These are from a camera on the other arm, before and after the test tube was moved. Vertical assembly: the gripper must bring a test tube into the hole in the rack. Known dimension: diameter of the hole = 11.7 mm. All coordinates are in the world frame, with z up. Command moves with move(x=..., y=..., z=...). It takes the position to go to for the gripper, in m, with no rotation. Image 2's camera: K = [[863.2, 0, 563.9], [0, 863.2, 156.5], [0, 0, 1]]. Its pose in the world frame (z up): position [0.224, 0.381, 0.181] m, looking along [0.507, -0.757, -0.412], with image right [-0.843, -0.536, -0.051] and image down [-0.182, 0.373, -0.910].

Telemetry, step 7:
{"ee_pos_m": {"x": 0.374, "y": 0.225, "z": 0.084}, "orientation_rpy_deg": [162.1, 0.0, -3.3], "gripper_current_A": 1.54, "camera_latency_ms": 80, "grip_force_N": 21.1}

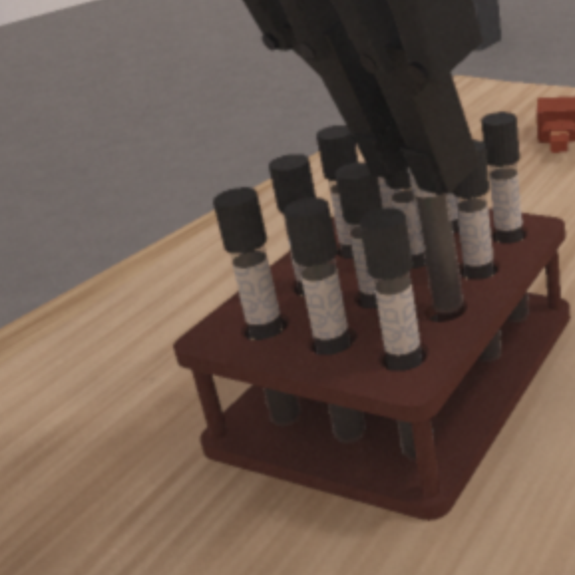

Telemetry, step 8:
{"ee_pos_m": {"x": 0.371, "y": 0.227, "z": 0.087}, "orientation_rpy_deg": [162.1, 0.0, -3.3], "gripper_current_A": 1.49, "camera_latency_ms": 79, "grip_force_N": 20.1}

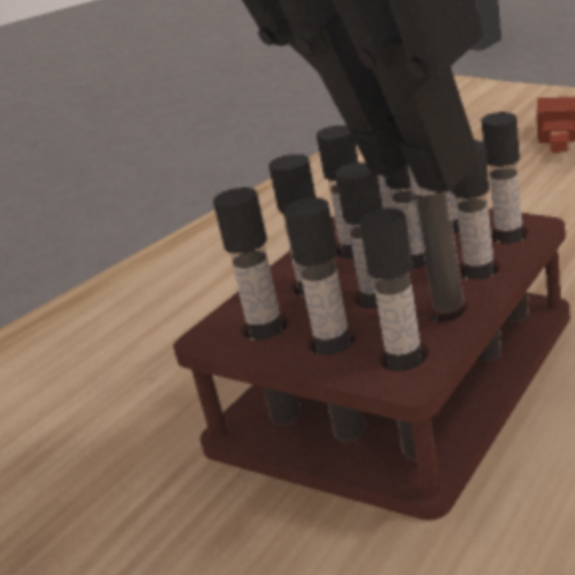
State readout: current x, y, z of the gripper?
{"x": 0.371, "y": 0.227, "z": 0.087}
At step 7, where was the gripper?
{"x": 0.374, "y": 0.225, "z": 0.084}
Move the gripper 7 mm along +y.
move(x=0.371, y=0.234, z=0.087)
